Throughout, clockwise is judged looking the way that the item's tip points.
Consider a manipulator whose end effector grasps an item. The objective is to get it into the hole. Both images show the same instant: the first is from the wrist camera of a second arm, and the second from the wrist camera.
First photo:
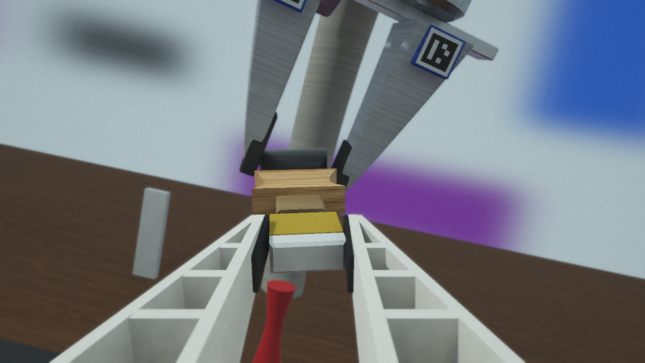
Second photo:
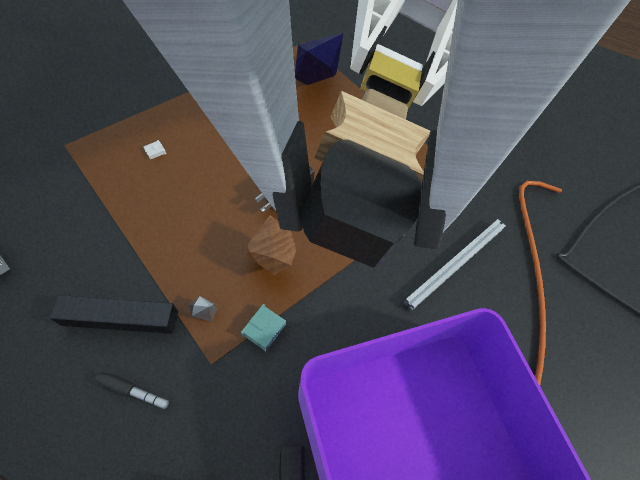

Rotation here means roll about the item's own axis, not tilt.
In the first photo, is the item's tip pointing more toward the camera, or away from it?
toward
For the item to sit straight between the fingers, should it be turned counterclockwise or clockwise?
counterclockwise
